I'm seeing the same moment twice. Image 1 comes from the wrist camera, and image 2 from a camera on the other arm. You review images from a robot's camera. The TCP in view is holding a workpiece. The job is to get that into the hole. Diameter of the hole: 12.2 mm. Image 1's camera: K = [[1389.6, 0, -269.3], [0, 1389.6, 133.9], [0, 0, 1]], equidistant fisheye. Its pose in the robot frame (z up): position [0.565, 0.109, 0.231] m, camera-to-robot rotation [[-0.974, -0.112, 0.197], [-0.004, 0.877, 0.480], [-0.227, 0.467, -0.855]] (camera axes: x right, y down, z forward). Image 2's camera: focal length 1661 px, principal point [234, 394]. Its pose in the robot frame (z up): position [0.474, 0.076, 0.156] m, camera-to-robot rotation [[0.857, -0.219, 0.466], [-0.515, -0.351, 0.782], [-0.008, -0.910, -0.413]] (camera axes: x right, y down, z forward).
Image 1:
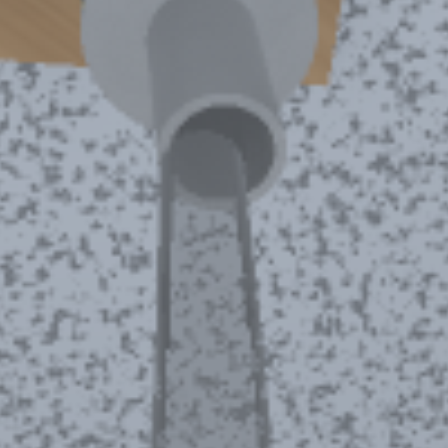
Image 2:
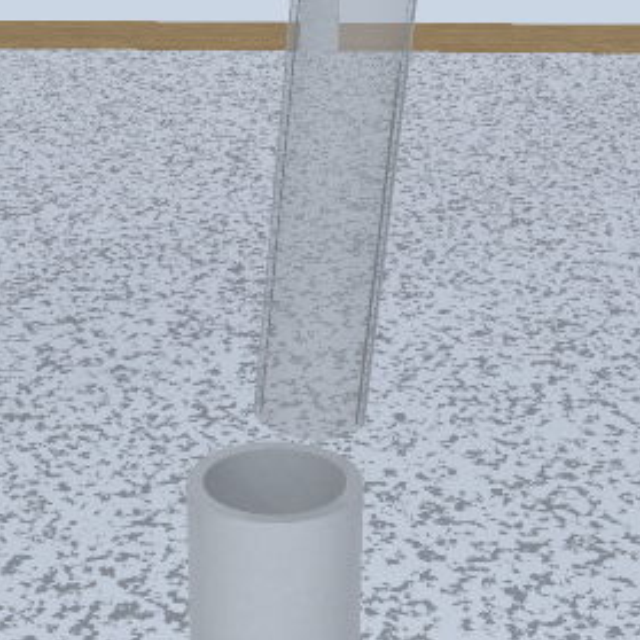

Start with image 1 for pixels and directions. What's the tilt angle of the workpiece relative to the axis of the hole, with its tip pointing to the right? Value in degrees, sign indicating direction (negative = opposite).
2
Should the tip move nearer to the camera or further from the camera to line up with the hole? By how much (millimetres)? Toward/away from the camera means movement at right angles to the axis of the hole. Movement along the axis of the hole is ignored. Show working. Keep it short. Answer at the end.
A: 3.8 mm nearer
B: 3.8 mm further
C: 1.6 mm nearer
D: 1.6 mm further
Image 1: tip at [201, 170], hole at [222, 153]
Image 2: tip at [309, 413], hole at [274, 480]
Let g be the gap along the axis, d the offset away from image 1's camera, and s the offset to the right in image 1
s ≈ -2.6 mm
In image 1 it looks 1.4 mm out along the axis: 0.49 g + 0.87 d + 0.01 s = 1.4
In image 2 it looks 5.6 mm out along the axis: 0.89 g + 0.3 d - 0.35 s = 5.6
Solving: g = 5.8 mm, d = -1.6 mm
Final answer: D
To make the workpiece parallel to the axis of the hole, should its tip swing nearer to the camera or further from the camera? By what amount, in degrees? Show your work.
Tip at [201, 170]
30 mm back along its center line: [207, 311]
If it were straight, that would be at [221, 332]
The difference has a component of 22.4 px nearer to the camera
At about 9.0 px/mm, that's 22.4 / 9.0 = 2.5 mm
Its back end leans asin(2.5 / 30) = 5° that way, so its tip points further from the camera
Final answer: 5° nearer
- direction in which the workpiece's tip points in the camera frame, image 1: [0.28, -0.40, 0.87]
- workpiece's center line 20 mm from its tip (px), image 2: [333, 187]
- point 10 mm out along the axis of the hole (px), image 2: [275, 372]
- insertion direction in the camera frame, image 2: [0.01, 0.91, 0.41]
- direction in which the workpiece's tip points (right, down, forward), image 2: [-0.07, 0.89, 0.44]
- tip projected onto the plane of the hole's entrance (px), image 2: [308, 475]
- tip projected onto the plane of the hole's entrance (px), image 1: [198, 144]
